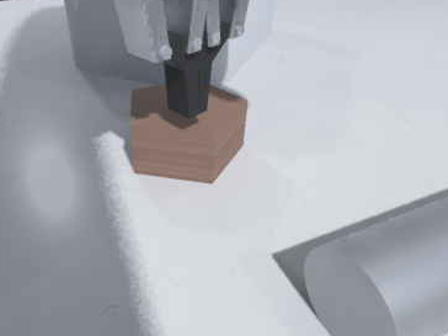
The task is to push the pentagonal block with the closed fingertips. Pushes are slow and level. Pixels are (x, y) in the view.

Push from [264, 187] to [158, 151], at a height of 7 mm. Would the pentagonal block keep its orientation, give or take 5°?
No.
